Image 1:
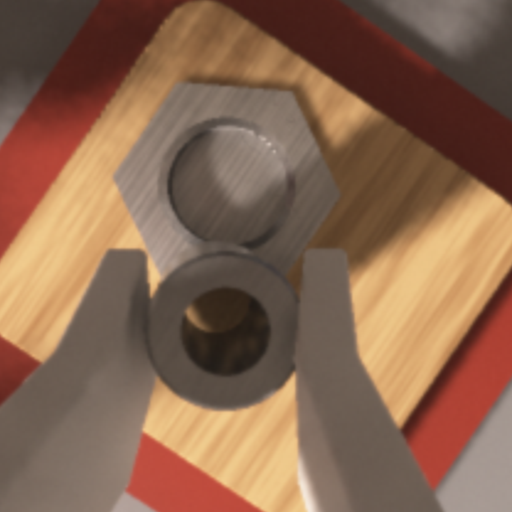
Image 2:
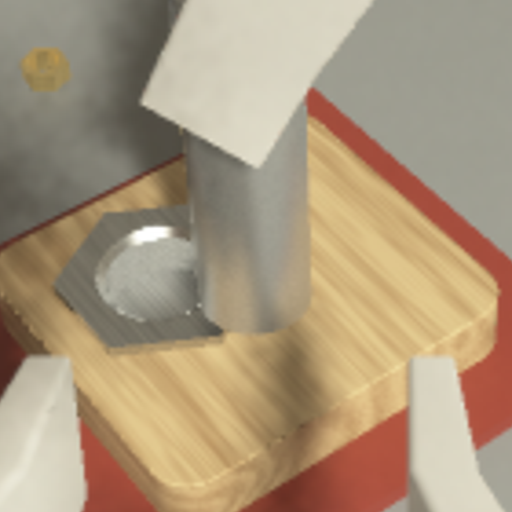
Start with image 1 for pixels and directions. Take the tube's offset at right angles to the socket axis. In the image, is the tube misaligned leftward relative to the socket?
Yes

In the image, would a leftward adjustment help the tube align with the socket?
No

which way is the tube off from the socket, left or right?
left

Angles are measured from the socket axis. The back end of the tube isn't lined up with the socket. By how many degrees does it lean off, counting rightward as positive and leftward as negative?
+5°

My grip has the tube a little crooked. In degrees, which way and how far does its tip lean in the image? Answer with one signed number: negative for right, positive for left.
5°

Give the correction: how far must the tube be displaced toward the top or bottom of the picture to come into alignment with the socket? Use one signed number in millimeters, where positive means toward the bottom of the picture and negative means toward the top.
-20.0 mm

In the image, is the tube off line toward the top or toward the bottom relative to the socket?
Toward the bottom
